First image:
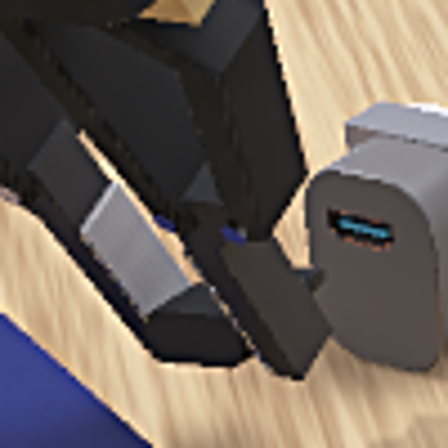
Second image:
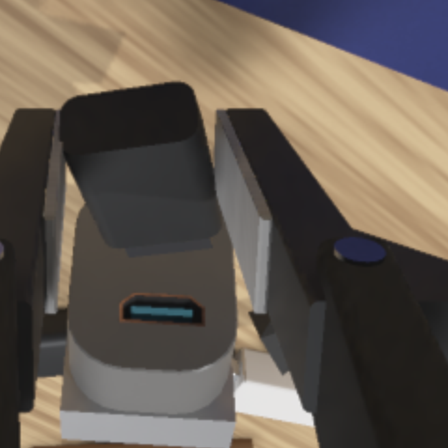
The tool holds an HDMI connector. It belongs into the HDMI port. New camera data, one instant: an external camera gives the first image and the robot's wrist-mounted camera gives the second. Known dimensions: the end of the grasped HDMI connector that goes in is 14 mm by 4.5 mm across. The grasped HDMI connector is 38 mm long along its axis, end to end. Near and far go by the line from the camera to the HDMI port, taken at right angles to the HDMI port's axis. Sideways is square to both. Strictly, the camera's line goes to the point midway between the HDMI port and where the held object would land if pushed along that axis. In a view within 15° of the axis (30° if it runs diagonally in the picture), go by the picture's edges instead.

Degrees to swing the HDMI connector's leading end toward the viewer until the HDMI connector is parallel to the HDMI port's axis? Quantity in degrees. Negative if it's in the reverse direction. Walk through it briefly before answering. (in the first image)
If it were straight, the HDMI connector would be seen about 48° from end-on
It's seen about 32° from end-on
Its rear end leans 48 - 32 = 16° toward the viewer, so its leading end points away from the viewer
So: 16

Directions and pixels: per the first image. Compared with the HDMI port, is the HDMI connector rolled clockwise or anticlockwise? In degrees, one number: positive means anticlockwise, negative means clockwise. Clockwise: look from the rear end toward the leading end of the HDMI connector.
4

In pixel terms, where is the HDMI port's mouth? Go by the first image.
[360, 230]

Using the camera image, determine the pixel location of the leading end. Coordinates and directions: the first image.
[291, 276]

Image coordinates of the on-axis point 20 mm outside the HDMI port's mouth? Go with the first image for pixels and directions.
[295, 274]

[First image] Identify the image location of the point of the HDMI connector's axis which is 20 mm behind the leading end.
[240, 309]

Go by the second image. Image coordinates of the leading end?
[169, 241]

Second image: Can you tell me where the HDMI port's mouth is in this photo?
[162, 309]

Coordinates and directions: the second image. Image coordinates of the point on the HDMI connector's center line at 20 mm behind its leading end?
[149, 182]

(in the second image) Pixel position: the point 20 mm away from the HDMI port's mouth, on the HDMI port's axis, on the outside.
[168, 245]

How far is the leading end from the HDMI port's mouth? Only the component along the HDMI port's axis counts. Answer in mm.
21.1 mm

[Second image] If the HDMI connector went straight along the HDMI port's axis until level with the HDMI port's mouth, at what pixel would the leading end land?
[162, 308]

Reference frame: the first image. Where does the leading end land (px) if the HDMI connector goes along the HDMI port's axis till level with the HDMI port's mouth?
[360, 230]
